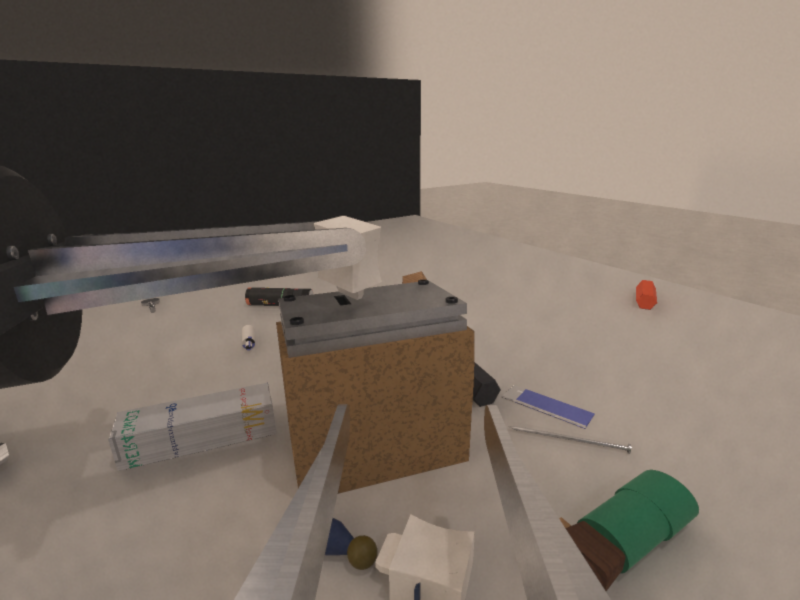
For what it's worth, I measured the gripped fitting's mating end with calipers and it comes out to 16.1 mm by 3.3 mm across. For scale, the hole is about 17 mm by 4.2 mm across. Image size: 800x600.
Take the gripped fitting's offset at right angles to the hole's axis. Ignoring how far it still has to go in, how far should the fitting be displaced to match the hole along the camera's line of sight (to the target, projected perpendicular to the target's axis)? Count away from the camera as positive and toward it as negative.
+7.6 mm
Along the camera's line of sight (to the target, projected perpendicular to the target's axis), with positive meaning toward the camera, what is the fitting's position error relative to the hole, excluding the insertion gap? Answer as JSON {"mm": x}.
{"mm": 7.6}
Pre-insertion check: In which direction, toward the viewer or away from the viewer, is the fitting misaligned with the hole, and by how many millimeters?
Toward the viewer, 7.6 mm
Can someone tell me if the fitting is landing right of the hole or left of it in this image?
It's landing right of it.
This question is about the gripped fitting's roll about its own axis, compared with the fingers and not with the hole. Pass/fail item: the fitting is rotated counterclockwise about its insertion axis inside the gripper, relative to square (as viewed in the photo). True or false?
True
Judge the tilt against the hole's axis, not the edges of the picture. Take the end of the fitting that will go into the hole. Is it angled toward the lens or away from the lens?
Away from the lens
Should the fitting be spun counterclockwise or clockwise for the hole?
Clockwise
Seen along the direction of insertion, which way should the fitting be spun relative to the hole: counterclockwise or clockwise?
It should be spun clockwise.
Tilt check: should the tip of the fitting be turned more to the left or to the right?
right
